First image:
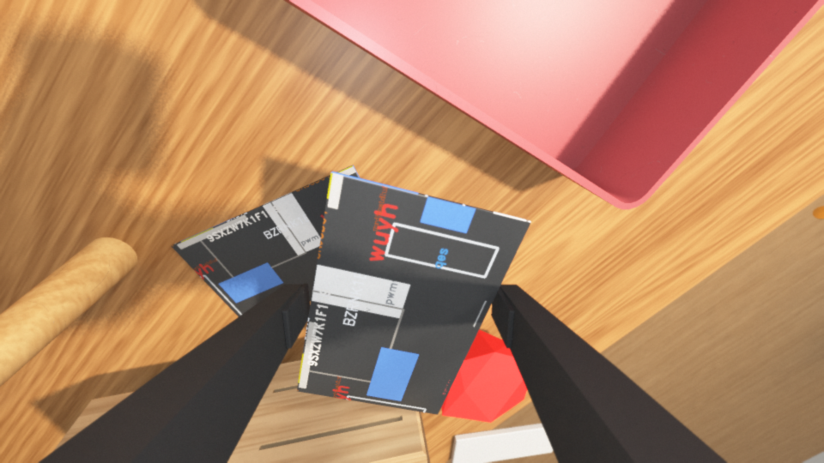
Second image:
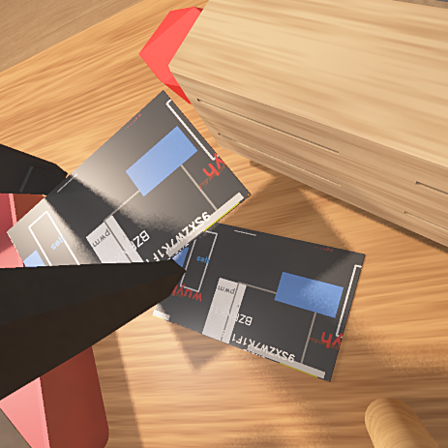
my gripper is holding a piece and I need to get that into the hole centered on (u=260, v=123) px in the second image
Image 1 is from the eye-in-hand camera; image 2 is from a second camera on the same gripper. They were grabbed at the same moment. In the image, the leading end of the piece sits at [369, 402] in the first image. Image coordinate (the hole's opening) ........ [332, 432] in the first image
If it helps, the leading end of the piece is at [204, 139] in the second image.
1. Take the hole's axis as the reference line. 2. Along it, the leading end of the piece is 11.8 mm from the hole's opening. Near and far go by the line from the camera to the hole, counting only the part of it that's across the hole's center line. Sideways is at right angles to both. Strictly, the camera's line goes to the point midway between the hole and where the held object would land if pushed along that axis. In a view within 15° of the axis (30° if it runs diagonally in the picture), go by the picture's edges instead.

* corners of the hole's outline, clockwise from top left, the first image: [261, 444], [401, 415], [401, 420], [259, 450]
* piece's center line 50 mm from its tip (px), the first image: [401, 302]
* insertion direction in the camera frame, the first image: [0.09, 0.87, 0.49]
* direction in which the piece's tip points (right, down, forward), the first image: [-0.26, 0.86, 0.45]
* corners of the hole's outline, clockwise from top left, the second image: [197, 98], [337, 151], [337, 154], [199, 101]
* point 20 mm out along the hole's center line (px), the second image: [227, 174]
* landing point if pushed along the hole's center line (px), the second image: [222, 110]
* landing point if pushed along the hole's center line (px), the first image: [373, 420]

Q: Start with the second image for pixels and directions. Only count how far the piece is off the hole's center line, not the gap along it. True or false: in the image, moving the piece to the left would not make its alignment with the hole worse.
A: False

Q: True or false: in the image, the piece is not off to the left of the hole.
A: False

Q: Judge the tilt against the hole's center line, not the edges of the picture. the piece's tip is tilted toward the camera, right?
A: yes

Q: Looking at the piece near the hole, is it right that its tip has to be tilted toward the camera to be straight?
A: No

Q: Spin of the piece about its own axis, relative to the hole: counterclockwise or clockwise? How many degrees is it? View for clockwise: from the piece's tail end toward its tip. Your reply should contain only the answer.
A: clockwise, 8.9°

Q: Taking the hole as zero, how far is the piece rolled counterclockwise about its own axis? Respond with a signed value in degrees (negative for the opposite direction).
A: -8.9

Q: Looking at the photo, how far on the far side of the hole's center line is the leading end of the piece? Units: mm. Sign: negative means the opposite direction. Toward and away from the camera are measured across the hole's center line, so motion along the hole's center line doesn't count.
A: 9

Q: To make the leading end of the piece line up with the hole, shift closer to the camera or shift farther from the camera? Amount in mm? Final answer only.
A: closer, 9 mm
